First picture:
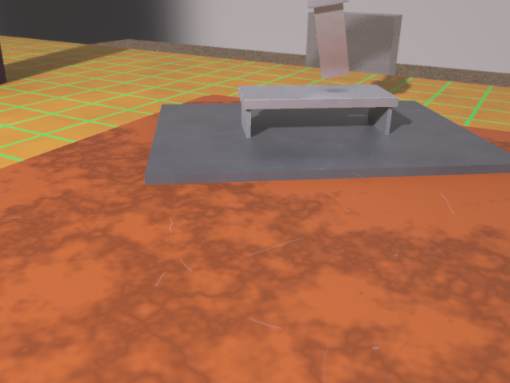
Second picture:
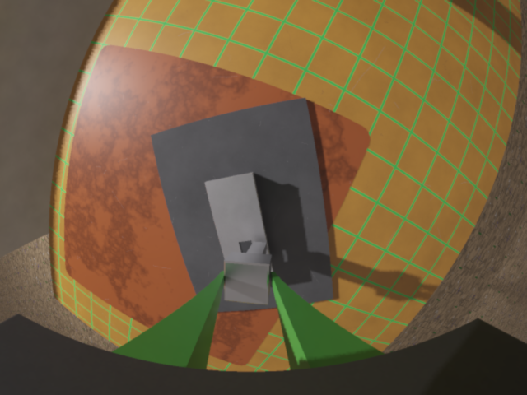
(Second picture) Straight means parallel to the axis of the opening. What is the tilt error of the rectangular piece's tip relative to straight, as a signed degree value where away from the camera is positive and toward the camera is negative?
+10°
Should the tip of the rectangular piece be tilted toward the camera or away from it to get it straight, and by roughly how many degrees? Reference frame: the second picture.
Toward the camera, 10°
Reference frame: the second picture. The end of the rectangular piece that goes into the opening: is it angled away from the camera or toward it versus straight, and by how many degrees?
Away from the camera, 10°
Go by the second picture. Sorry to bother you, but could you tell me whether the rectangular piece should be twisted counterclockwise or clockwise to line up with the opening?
Counterclockwise
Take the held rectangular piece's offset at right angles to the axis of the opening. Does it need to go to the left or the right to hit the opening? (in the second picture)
left
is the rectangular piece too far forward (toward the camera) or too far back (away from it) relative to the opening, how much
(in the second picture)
too far forward, 5.8 mm
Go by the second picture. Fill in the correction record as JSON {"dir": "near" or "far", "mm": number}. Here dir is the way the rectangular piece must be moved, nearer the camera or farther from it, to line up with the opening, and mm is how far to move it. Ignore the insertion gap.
{"dir": "far", "mm": 5.8}
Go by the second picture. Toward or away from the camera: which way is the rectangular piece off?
Toward the camera
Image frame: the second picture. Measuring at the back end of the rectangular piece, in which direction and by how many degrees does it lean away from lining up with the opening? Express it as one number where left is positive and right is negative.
+4°
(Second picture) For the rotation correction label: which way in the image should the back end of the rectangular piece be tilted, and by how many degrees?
Right, 4°
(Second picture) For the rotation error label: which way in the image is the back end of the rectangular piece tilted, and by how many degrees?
Left, 4°
